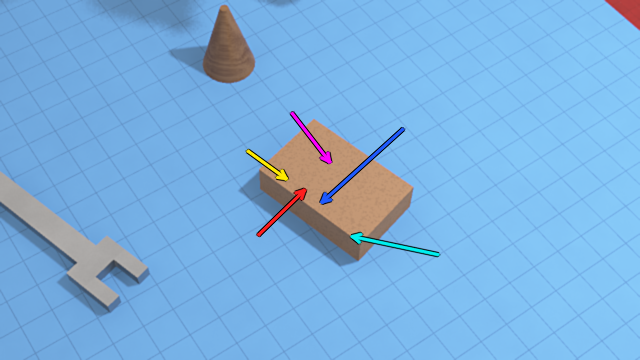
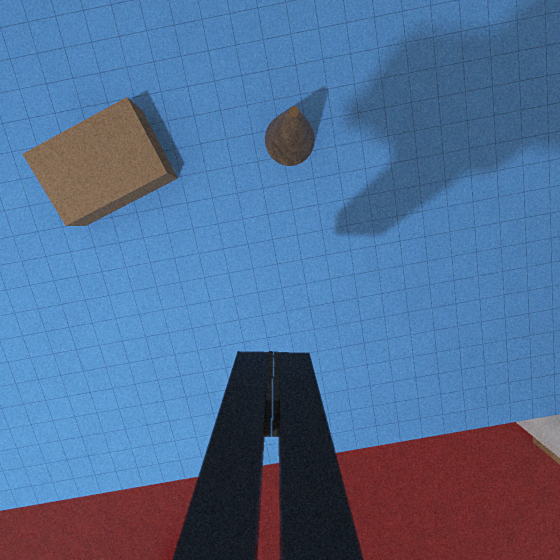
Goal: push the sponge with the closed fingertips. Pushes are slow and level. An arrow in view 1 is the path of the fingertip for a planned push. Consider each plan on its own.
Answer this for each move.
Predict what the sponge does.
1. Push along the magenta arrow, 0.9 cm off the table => It slides, and turns clockwise by about 15° (seen from above).
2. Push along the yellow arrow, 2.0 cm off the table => It slides, and turns counterclockwise by about 15° (seen from above).
